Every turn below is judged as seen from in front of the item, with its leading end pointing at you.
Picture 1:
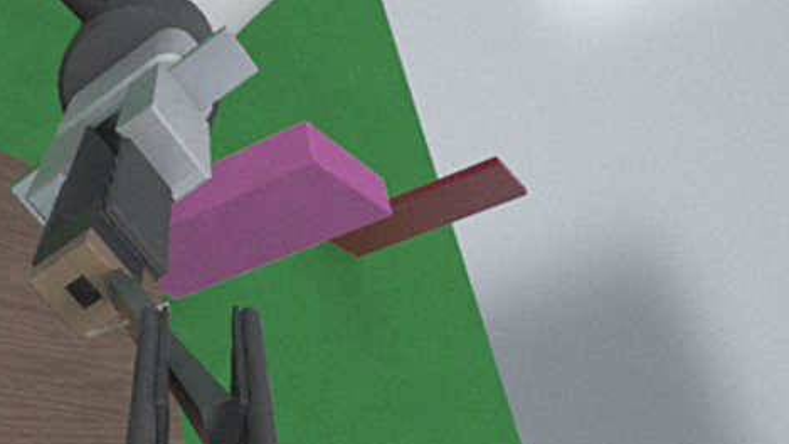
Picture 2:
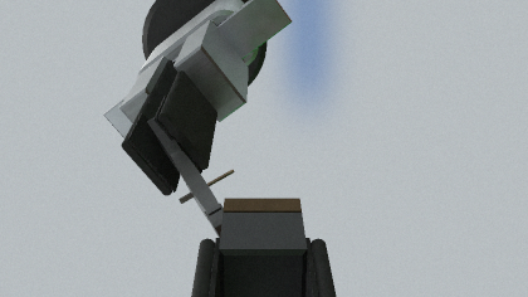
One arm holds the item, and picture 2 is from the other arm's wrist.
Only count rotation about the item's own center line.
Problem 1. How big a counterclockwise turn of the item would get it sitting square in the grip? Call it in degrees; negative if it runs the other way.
15.0
